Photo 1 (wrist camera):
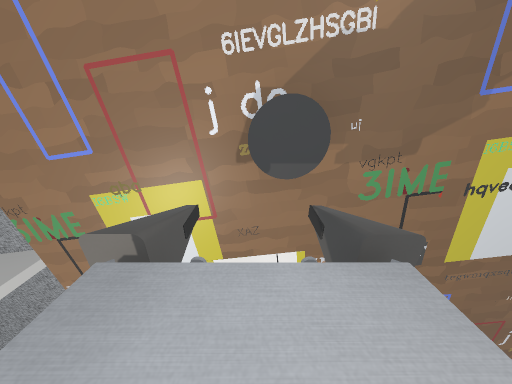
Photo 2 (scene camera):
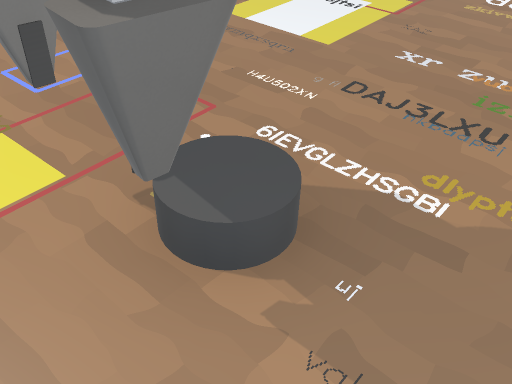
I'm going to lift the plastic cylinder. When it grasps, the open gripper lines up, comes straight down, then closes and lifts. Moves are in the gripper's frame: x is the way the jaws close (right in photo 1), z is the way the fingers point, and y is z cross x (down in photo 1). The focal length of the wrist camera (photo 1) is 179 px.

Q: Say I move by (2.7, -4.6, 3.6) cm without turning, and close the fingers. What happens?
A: It's held firmly, and lifts cleanly.

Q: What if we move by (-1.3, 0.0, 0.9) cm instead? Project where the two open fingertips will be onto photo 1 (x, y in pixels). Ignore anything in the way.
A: (183, 203) and (285, 204)

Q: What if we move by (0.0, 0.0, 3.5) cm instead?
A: (211, 189) and (296, 189)

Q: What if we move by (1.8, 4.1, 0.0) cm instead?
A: (231, 260) and (326, 260)
